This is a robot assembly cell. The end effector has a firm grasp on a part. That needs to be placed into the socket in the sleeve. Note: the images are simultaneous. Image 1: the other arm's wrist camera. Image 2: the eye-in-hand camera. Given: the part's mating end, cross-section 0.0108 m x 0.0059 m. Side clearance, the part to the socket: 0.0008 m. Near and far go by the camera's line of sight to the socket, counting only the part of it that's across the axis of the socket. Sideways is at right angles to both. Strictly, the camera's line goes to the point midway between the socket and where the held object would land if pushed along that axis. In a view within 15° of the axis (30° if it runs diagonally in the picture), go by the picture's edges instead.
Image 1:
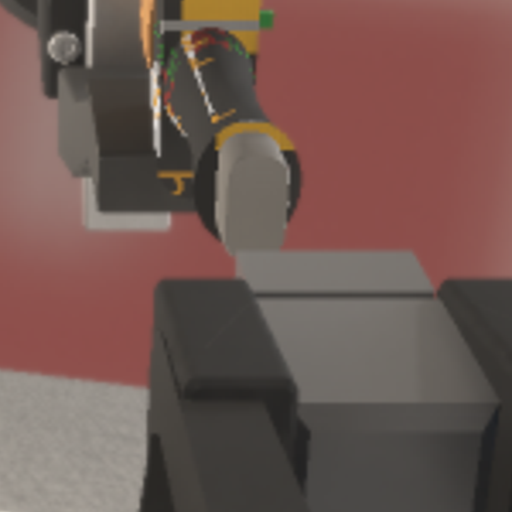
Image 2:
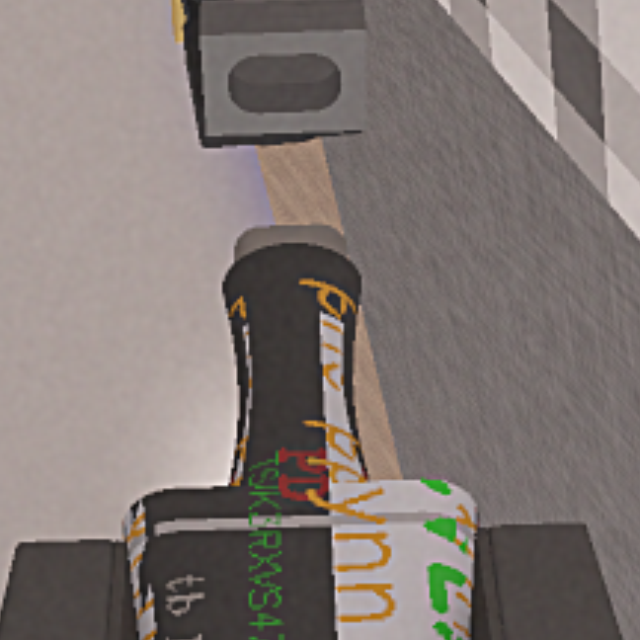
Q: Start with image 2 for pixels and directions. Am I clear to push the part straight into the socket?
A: Yes. It's lined up and straight, so slide it straight in.
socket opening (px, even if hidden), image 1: (314, 358)
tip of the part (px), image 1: (256, 209)
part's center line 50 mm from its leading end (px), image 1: (196, 52)
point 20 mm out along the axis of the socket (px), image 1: (273, 252)
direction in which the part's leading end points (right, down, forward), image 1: [0.00, 0.39, -0.92]
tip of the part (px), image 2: (290, 248)
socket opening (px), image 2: (284, 83)
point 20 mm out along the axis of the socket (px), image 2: (288, 189)
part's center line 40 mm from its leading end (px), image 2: (301, 551)
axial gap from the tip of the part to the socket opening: 29.9 mm
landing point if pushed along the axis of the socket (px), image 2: (284, 83)
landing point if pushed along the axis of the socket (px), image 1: (314, 358)

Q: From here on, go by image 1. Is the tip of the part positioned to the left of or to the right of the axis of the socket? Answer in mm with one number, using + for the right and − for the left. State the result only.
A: 0.0
